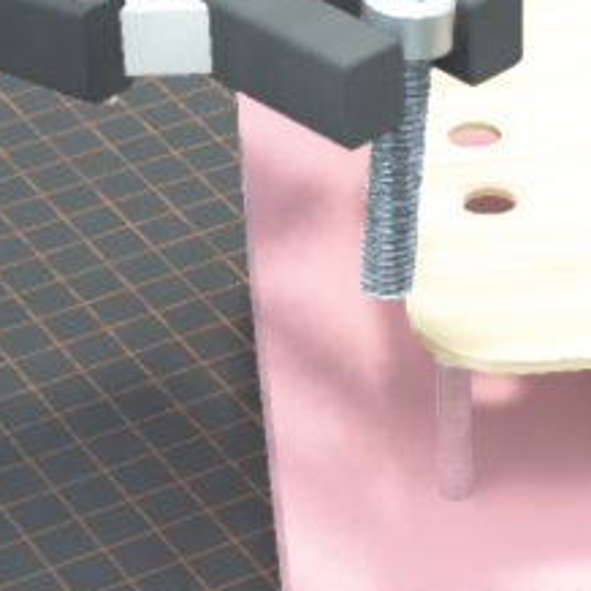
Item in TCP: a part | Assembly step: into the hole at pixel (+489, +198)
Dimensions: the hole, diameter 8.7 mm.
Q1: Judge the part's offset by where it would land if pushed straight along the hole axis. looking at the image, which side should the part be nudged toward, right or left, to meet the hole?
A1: right
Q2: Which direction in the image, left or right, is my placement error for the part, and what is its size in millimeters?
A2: Left, 15 mm
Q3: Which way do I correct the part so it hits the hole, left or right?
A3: right
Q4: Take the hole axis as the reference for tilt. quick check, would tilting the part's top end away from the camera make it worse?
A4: yes
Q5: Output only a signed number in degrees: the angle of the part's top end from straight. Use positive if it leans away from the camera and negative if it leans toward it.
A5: 5
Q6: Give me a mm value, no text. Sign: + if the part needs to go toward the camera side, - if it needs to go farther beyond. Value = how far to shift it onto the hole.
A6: -36
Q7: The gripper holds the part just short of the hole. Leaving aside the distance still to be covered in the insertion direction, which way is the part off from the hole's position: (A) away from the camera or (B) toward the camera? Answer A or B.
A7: B
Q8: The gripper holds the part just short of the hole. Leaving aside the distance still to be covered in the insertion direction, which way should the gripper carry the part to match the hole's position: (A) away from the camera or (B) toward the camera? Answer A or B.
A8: A
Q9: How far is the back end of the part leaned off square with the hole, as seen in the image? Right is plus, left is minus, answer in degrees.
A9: 6°
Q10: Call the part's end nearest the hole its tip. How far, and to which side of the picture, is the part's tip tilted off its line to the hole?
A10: 6° to the left
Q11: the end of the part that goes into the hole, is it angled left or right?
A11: left
